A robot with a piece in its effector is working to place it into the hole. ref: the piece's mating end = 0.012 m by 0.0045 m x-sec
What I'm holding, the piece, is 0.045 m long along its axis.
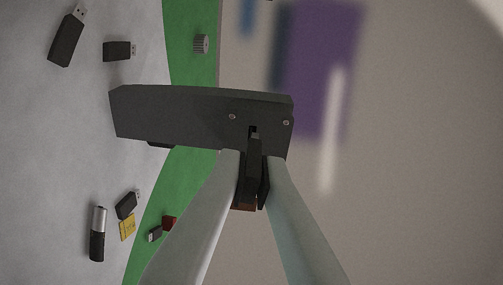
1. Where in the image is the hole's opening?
(252, 134)
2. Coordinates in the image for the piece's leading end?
(253, 140)
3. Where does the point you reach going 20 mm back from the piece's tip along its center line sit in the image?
(252, 159)
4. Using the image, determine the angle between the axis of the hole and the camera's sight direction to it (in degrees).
27.3
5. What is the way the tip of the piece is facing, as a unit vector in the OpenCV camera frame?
[0.06, -0.51, 0.86]
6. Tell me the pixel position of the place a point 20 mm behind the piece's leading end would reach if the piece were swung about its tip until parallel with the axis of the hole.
(251, 158)
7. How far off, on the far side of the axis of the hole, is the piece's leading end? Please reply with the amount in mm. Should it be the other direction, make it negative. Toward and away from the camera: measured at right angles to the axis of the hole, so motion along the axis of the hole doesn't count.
0
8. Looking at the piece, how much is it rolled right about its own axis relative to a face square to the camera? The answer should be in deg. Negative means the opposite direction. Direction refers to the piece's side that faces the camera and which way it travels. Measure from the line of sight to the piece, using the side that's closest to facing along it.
7.2
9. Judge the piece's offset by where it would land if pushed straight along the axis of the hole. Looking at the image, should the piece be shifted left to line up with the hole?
Yes
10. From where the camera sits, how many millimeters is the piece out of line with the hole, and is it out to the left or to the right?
2 mm, to the right
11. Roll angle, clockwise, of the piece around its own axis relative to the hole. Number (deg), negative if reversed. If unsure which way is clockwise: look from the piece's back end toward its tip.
6.1
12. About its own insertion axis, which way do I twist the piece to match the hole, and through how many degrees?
Counterclockwise, through 6.1 degrees.
